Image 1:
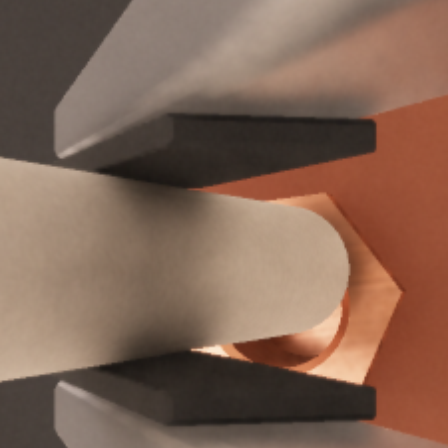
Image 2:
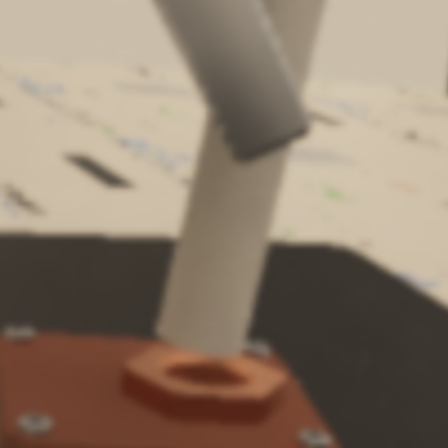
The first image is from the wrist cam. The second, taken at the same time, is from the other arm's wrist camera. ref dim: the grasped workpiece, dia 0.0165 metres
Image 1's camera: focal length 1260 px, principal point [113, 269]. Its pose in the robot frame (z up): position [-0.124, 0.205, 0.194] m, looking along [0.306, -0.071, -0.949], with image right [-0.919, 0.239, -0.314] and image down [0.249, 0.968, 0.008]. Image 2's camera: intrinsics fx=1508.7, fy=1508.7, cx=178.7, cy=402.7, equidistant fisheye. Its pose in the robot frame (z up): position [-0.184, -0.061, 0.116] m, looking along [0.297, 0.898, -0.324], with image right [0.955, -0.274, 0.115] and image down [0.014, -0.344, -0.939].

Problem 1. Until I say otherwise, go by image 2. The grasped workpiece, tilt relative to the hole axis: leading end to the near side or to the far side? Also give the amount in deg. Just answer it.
0 degrees
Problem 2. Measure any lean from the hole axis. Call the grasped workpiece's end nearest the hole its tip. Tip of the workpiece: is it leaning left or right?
Left.
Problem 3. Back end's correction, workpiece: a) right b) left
b
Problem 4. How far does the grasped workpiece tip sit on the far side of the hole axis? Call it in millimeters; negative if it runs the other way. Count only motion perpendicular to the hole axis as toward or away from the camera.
-5
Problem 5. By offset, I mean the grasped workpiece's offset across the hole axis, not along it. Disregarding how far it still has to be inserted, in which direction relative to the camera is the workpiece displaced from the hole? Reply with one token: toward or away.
toward
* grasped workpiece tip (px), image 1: [285, 269]
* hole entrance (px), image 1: [277, 306]
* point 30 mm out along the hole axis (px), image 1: [226, 315]
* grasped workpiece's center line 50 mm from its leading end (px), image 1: [129, 269]
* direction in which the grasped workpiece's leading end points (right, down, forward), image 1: [0.41, 0.00, 0.91]
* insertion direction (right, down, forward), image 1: [0.31, -0.01, 0.95]
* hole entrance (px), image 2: [206, 370]
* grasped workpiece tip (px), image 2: [199, 340]
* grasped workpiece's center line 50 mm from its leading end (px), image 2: [259, 84]
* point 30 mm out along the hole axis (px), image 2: [225, 221]
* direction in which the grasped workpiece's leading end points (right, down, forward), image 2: [-0.22, 0.92, 0.32]
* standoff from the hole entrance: 8 mm
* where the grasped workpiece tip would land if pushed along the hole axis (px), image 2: [194, 377]
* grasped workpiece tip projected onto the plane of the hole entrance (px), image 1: [295, 269]
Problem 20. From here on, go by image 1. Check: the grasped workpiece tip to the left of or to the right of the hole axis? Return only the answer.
right
